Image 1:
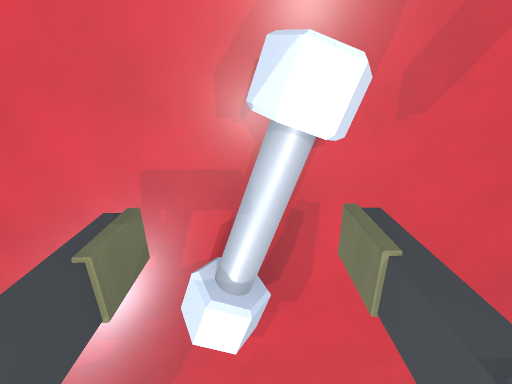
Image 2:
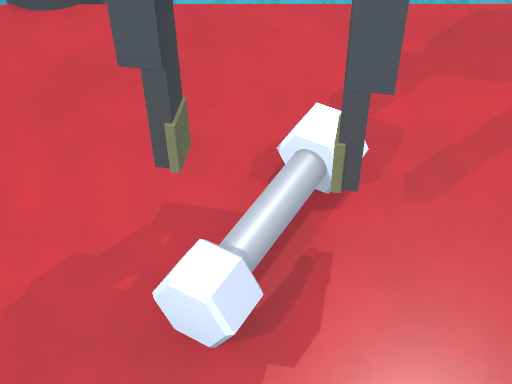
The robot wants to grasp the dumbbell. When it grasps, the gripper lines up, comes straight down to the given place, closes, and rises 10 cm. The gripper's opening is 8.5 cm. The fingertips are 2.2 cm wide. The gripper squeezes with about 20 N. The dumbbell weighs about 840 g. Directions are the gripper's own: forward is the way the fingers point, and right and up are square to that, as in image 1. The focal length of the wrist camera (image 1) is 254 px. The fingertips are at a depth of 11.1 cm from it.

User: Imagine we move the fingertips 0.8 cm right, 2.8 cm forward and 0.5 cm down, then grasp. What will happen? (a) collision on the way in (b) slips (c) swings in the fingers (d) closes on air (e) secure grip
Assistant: b

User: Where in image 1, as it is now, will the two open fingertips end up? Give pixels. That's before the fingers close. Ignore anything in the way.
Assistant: [182, 216] and [338, 212]

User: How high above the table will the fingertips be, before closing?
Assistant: 2.6 cm
